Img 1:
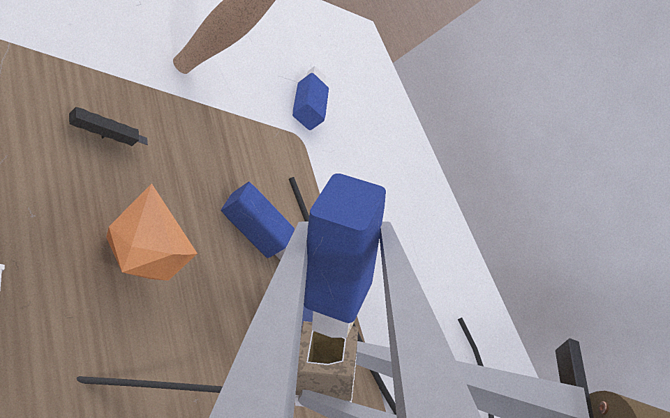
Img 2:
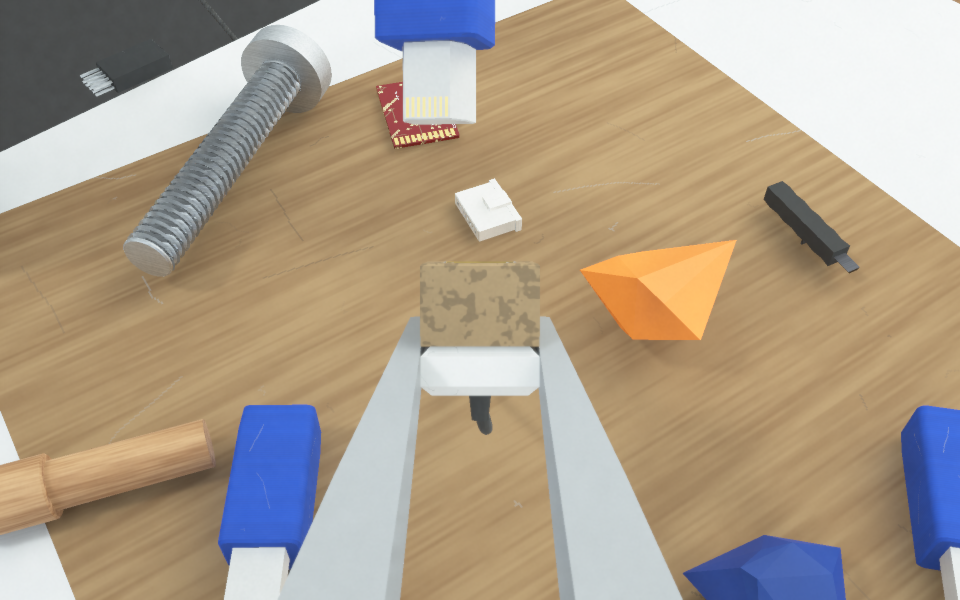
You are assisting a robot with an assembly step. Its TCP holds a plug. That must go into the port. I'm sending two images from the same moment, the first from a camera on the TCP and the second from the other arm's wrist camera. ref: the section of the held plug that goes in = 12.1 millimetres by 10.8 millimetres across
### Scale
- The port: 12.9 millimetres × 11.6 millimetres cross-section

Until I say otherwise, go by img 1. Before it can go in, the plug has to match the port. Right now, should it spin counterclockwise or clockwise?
counterclockwise
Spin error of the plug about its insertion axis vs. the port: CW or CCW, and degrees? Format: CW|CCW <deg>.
CW 15
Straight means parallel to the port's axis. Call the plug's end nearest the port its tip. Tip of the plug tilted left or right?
Left
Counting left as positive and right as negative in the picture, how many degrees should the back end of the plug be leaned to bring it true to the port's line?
3°
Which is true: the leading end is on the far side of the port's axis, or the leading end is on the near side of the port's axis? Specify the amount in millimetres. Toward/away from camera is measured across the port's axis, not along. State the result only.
Near side, 8.3 mm
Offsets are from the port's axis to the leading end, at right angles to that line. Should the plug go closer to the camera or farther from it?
Farther
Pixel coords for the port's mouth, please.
(327, 347)
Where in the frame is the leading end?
(335, 322)
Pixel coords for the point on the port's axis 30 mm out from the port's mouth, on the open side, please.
(327, 292)
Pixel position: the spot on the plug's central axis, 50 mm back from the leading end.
(348, 204)
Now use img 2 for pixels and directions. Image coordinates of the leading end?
(436, 122)
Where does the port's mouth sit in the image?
(480, 262)
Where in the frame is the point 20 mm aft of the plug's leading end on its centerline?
(436, 10)
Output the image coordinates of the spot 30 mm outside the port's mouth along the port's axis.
(480, 101)
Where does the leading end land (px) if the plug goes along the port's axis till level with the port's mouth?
(436, 262)
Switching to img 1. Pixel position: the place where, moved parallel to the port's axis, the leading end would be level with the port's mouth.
(333, 368)
